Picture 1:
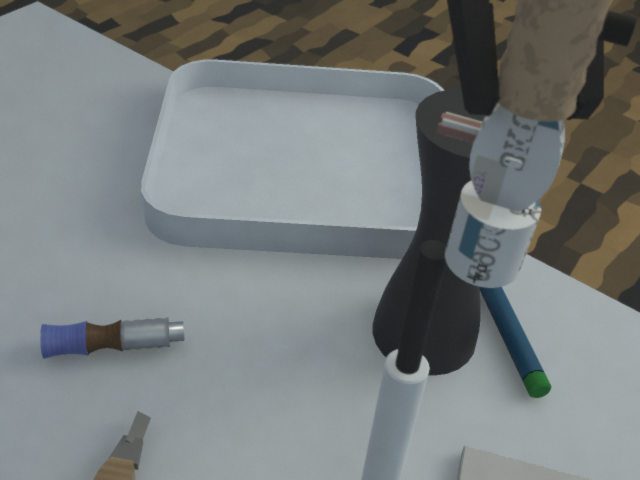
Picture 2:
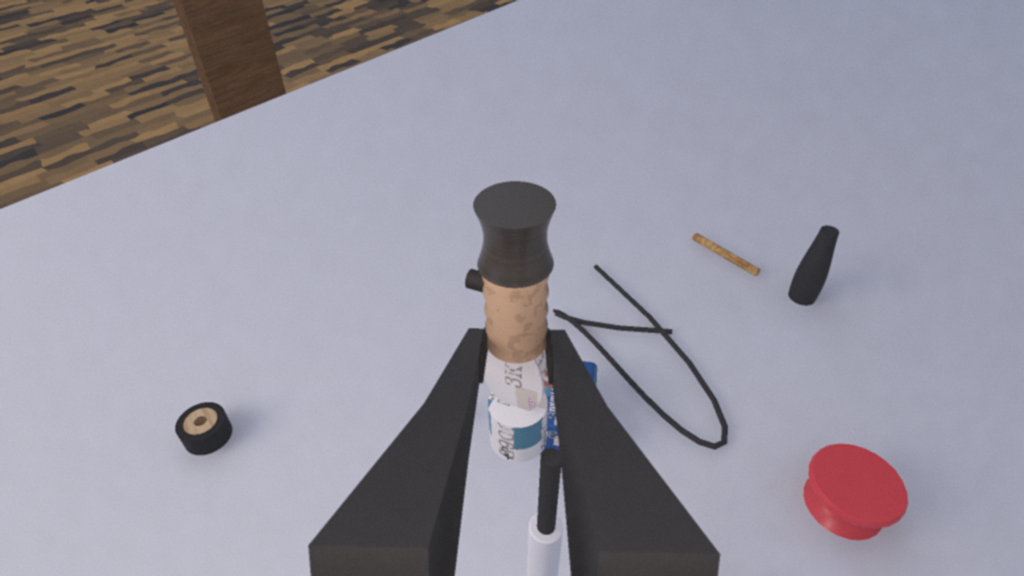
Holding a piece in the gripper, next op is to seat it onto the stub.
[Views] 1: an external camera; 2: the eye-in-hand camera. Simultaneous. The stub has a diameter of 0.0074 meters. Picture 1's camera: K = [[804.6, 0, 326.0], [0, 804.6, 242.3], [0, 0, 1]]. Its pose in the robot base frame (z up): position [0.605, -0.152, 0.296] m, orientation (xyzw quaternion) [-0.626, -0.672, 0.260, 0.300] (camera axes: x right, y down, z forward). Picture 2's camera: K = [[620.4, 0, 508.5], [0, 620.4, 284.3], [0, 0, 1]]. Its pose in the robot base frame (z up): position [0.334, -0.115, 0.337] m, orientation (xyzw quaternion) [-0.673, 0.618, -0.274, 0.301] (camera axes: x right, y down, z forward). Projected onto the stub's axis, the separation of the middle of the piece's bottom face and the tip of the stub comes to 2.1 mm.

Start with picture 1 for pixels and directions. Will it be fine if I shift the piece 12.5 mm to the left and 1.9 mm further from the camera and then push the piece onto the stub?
Yes. It's already straight, so go ahead.
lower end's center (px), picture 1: (482, 261)
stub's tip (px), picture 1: (434, 249)
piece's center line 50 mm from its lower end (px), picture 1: (534, 94)
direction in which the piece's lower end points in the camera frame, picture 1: [-0.09, 0.72, 0.68]
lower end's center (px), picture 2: (518, 438)
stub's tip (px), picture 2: (551, 457)
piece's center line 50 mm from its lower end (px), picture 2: (516, 338)
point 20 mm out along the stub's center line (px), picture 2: (553, 421)
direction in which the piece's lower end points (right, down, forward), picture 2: [0.02, 0.74, 0.67]
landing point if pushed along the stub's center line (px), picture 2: (518, 441)
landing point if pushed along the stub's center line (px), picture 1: (480, 266)
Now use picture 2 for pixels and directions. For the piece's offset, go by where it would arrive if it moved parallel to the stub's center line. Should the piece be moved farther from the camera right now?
No
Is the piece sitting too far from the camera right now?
Yes
